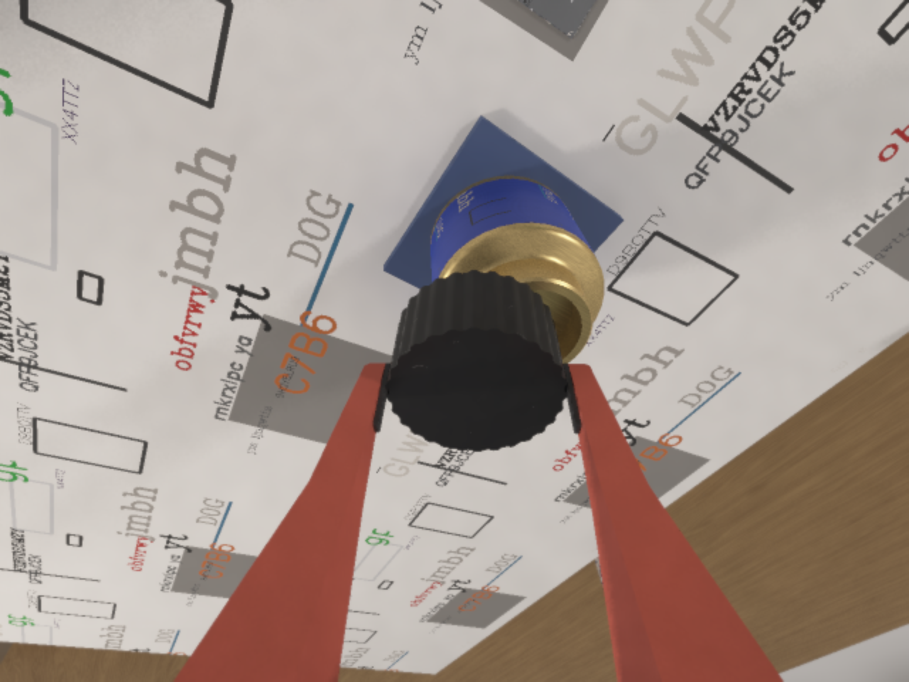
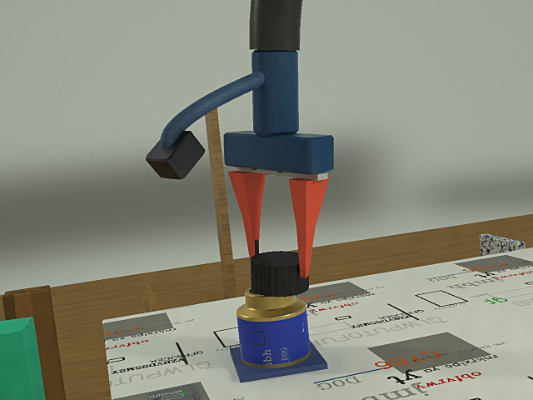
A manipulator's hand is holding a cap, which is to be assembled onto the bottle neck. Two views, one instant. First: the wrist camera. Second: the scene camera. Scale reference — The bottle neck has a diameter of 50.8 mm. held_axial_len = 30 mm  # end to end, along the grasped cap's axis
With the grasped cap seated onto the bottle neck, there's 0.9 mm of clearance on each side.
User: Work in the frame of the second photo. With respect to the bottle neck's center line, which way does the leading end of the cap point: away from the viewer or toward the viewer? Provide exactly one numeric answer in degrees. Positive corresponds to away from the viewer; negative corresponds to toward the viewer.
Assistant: 4

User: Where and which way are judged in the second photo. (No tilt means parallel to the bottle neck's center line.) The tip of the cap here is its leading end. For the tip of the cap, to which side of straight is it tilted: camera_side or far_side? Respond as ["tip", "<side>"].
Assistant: ["tip", "far_side"]

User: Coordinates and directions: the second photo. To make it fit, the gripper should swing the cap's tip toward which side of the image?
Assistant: Right

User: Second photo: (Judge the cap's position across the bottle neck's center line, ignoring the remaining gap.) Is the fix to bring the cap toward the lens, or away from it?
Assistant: Away from the lens, 18 mm.

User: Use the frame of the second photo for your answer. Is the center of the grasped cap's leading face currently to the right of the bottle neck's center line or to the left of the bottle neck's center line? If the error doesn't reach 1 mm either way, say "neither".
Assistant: Right
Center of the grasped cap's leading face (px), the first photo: (476, 336)
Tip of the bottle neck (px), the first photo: (528, 334)
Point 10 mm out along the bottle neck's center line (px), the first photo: (533, 351)
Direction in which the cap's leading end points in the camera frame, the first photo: [0.03, -0.64, 0.77]
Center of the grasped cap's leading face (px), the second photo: (279, 287)
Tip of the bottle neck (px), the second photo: (269, 289)
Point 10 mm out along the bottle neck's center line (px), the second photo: (268, 279)
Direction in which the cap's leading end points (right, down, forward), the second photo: [0.02, 0.98, 0.19]
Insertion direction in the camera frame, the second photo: [0.10, 0.99, 0.12]
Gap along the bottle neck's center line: 5 mm
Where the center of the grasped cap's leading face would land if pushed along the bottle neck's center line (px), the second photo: (280, 292)
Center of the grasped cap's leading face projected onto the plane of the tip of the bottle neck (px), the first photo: (474, 327)
